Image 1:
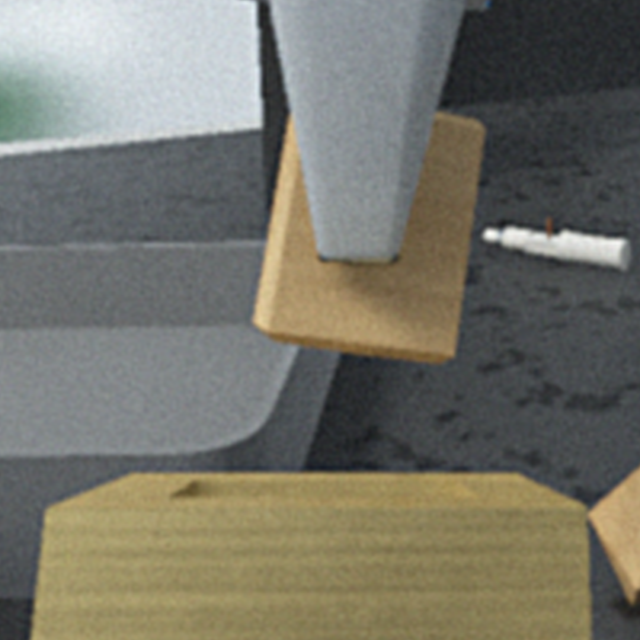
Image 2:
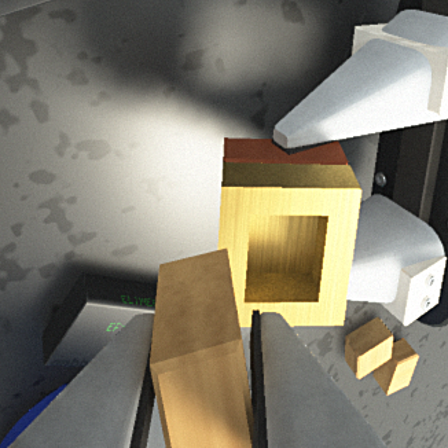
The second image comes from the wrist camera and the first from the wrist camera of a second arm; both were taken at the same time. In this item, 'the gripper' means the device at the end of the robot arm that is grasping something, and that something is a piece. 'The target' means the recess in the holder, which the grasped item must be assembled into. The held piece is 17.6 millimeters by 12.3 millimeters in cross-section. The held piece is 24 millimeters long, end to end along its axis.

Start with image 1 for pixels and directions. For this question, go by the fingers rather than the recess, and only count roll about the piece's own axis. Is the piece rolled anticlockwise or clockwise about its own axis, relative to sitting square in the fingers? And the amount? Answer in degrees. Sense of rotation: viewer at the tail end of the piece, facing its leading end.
Anticlockwise, 12 deg
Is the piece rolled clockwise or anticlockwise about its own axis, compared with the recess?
Anticlockwise
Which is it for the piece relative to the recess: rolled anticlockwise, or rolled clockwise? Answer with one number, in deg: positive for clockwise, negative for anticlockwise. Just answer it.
-11
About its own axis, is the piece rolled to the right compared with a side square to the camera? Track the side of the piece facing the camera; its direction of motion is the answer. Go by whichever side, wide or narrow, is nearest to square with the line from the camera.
Yes
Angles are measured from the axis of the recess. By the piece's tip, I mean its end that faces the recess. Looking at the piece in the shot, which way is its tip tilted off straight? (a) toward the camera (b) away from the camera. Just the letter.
b
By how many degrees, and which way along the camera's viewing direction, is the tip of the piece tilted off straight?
6° away from the camera
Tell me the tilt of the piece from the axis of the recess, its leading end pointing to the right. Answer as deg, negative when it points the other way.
-7
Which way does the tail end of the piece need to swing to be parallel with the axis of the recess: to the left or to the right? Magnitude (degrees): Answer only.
Left, 7 deg
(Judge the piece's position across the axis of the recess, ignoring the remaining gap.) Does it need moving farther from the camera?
No.
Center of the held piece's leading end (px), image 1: x=348, y=348
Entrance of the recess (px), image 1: x=326, y=487
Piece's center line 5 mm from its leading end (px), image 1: x=357, y=296
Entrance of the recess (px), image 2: x=285, y=259
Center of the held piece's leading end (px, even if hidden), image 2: x=201, y=295
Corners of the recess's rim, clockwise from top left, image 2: x=250, y=214, x=328, y=215, x=318, y=302, x=243, y=303
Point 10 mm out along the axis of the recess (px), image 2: x=291, y=296
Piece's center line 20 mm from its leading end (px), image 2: x=205, y=390
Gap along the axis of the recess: 11.2 mm
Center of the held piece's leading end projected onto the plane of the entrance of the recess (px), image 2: x=205, y=253
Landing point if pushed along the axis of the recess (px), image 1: x=344, y=471
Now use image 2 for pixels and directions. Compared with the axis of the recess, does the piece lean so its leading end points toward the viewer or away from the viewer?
Away
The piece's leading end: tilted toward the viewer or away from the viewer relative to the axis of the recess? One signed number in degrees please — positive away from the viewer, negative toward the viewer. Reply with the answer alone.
7
